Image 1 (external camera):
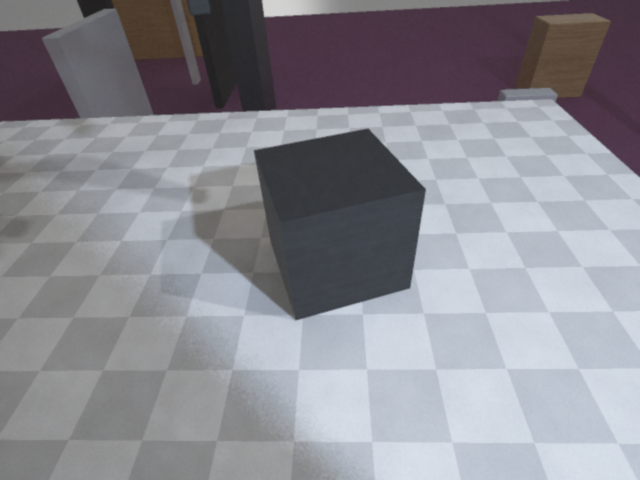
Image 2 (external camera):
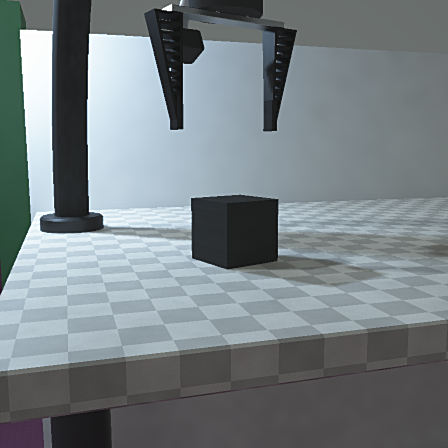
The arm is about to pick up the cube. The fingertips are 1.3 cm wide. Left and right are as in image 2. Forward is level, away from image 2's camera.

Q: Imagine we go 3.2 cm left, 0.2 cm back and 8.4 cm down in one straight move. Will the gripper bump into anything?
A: Yes
